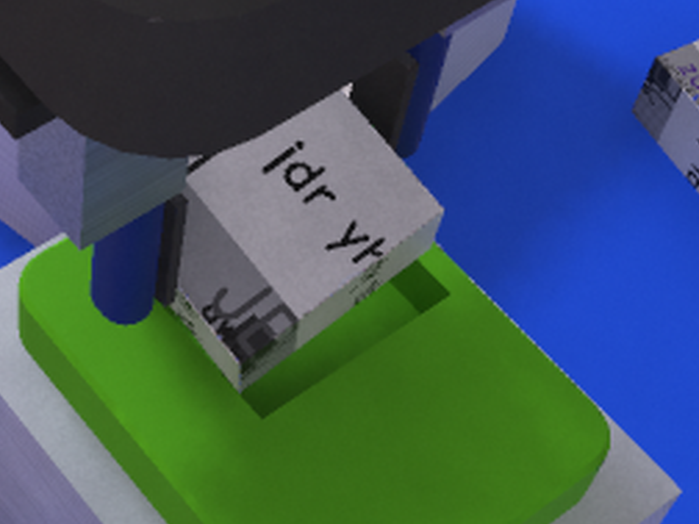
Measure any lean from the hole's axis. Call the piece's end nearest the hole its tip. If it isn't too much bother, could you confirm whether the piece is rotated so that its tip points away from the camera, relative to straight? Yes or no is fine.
Yes

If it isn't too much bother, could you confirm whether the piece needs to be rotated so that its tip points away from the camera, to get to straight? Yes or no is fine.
No

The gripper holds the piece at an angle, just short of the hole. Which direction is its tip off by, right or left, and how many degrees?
Right, 2.2 degrees

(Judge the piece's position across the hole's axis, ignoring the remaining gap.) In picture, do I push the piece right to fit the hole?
Yes

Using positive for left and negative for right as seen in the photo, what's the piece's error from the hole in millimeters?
+4.9 mm
